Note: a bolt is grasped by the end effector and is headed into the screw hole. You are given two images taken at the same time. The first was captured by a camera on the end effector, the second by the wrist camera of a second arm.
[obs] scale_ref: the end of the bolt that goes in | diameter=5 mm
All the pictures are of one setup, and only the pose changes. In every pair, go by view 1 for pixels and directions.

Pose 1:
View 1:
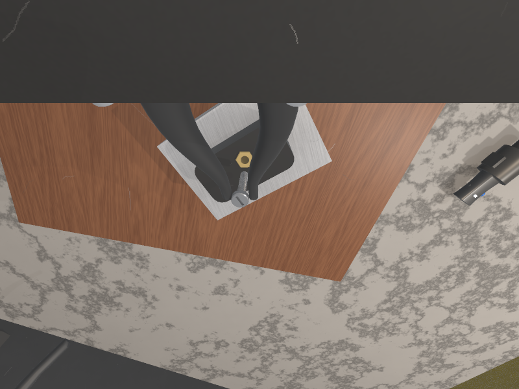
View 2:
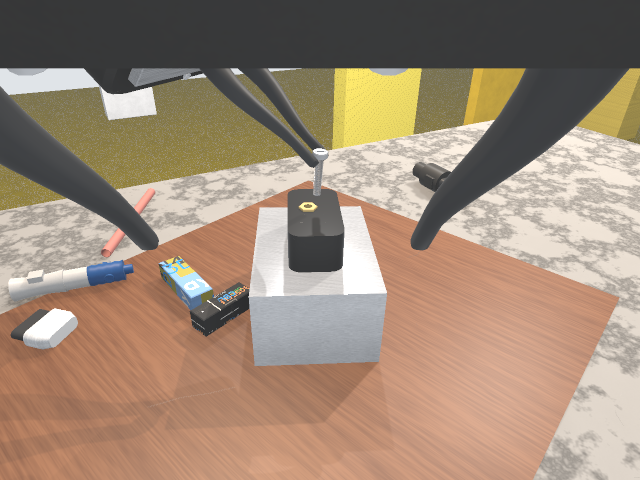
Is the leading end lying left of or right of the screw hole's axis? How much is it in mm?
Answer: right, 1 mm
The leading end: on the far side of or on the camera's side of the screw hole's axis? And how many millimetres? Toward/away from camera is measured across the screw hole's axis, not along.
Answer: far side, 6 mm
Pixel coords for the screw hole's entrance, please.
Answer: (244, 160)

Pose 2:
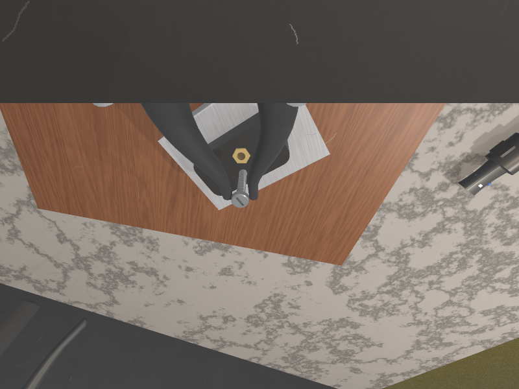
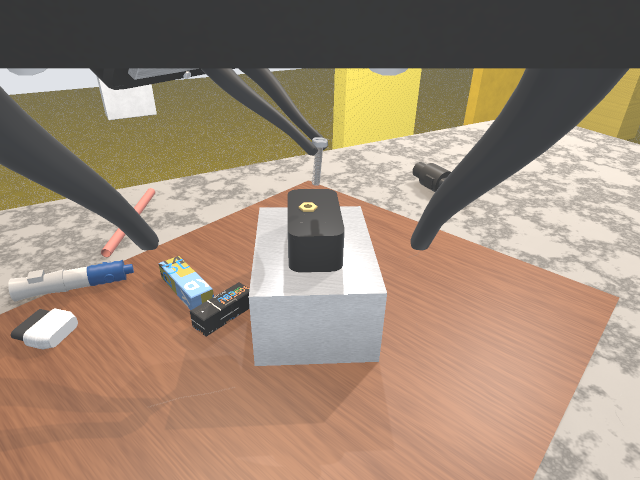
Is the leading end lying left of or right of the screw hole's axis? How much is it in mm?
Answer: right, 4 mm
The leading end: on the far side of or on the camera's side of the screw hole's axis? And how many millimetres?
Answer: far side, 3 mm
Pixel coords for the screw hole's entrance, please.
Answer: (241, 156)

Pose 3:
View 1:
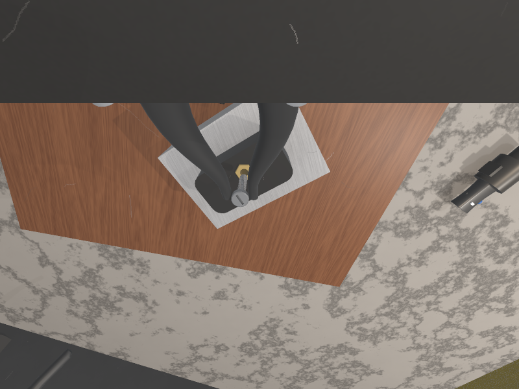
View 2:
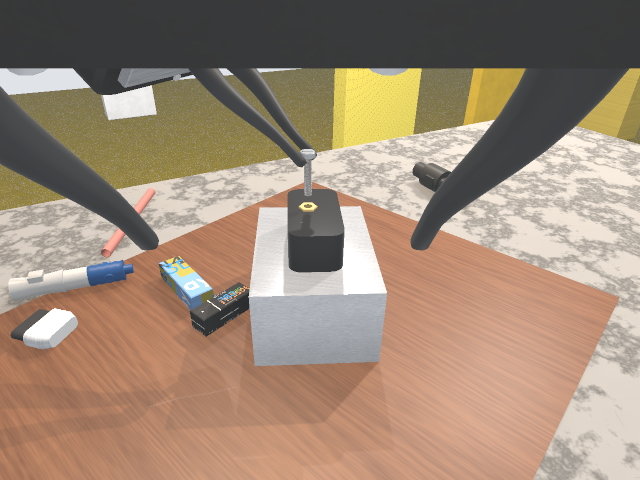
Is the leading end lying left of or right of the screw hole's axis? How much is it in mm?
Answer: 0 mm
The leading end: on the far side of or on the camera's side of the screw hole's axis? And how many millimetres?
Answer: 0 mm
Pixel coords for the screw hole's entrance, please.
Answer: (244, 172)
